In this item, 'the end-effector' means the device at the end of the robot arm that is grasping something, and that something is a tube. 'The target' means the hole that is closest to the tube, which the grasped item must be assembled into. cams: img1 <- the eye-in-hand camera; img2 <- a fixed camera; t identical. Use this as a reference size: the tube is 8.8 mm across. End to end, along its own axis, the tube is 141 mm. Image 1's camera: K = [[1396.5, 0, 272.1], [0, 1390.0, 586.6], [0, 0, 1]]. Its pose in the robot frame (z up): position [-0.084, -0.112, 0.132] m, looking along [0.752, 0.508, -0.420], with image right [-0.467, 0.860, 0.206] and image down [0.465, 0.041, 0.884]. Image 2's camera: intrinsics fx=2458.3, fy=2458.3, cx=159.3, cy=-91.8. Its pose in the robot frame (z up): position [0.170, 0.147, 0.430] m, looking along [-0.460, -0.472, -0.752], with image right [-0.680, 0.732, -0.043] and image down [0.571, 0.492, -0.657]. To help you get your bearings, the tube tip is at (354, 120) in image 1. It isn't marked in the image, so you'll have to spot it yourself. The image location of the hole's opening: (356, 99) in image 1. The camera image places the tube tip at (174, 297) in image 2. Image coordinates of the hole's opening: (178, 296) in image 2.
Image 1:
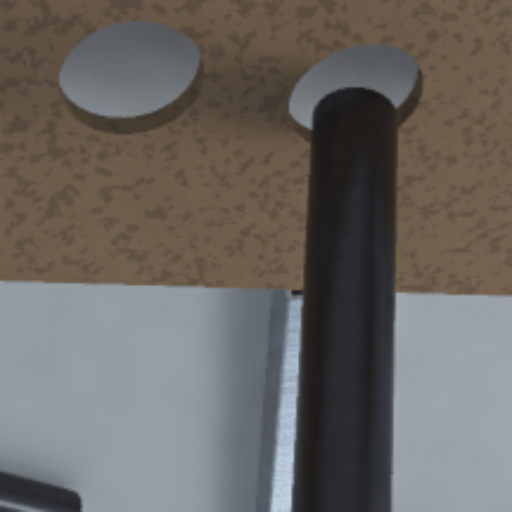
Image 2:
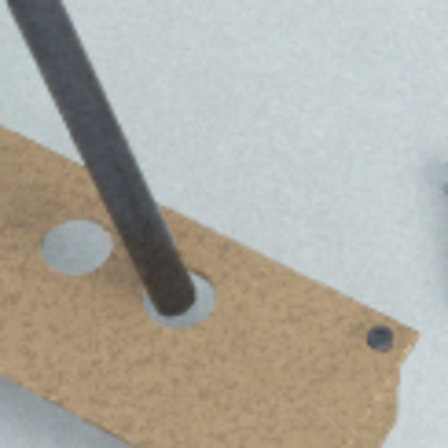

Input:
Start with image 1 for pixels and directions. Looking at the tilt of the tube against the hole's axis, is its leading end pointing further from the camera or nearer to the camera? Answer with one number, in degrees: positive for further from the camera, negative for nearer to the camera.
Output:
5.4
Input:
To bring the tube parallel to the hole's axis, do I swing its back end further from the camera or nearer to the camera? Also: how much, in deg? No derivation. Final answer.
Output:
further, 5.4 degrees
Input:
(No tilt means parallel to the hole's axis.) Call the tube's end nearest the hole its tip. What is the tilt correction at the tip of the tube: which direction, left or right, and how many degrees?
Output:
Left, 13.9°
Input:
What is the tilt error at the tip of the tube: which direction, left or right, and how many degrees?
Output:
Right, 13.9°
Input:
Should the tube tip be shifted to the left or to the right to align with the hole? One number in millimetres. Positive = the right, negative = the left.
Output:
0.8
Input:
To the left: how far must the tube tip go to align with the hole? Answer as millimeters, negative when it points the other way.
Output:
-0.8
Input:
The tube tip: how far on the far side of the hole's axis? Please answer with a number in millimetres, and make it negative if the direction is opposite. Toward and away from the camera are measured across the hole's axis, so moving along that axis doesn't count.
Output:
1.2
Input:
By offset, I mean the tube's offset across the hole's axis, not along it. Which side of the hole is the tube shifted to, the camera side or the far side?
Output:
The far side, 1.2 mm.
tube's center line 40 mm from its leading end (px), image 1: (343, 451)
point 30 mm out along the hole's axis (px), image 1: (431, 337)
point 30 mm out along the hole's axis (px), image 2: (172, 207)
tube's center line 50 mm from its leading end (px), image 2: (95, 130)
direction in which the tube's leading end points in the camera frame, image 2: [0.28, 0.69, 0.66]
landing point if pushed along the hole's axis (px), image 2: (175, 302)
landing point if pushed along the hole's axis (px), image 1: (351, 109)
